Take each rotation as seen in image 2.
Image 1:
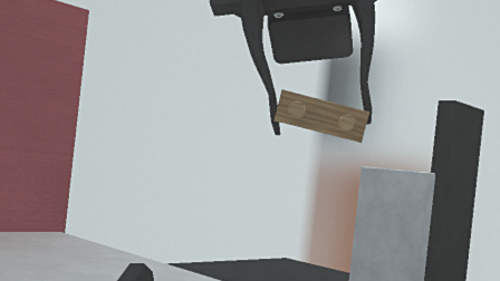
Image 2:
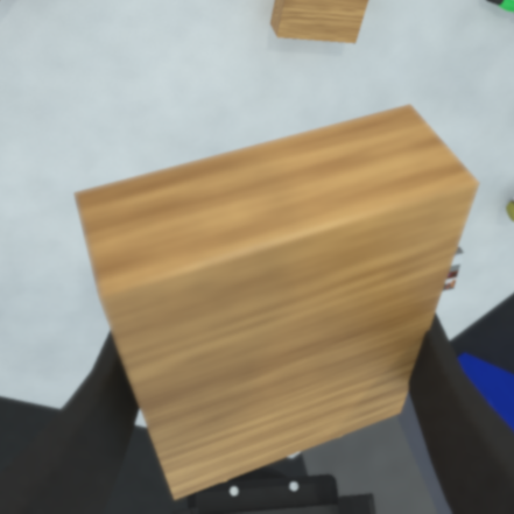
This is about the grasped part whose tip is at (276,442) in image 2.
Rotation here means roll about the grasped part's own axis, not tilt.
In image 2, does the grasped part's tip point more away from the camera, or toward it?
Away

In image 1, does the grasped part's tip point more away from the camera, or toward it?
Toward

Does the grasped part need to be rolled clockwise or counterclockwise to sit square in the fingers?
Clockwise

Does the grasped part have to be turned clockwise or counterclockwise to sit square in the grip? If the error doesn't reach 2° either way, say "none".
Clockwise
